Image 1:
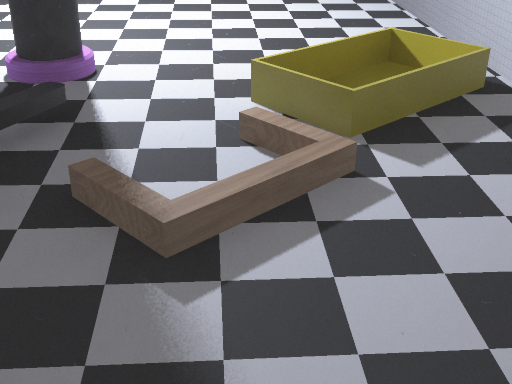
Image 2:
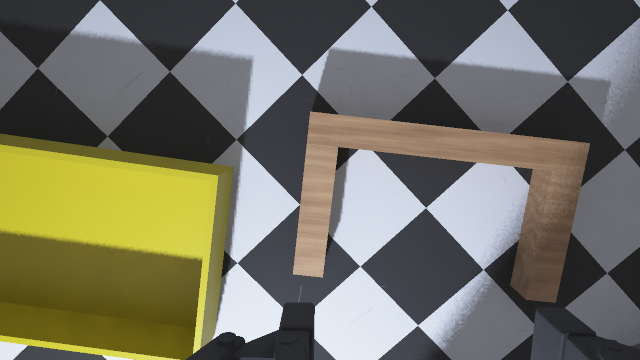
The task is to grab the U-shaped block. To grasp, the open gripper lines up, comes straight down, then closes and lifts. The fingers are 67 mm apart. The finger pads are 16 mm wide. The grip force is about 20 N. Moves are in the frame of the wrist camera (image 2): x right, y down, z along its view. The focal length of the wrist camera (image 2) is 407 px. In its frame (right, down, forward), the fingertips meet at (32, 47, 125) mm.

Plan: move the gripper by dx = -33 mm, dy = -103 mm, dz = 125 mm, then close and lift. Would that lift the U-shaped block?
No

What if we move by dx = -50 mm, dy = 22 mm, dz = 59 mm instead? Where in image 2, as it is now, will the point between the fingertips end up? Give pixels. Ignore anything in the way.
(280, 333)

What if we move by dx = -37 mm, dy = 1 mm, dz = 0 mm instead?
(302, 337)

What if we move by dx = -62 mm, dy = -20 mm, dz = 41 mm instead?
(247, 246)

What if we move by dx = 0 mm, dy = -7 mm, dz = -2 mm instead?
(425, 311)

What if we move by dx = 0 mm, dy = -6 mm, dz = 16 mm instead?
(411, 299)

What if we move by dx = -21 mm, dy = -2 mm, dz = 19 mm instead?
(349, 306)

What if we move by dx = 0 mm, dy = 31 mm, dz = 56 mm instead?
(391, 354)

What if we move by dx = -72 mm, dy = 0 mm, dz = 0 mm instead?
(191, 332)
